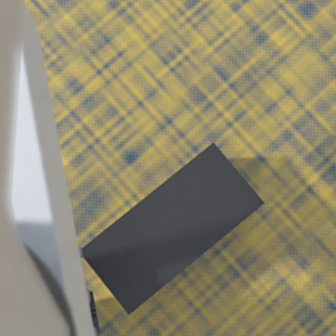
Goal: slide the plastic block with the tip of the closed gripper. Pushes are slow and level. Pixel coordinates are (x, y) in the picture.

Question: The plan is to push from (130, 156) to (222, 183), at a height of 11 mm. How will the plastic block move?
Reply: It slides, and turns clockwise by about 35° (seen from above).
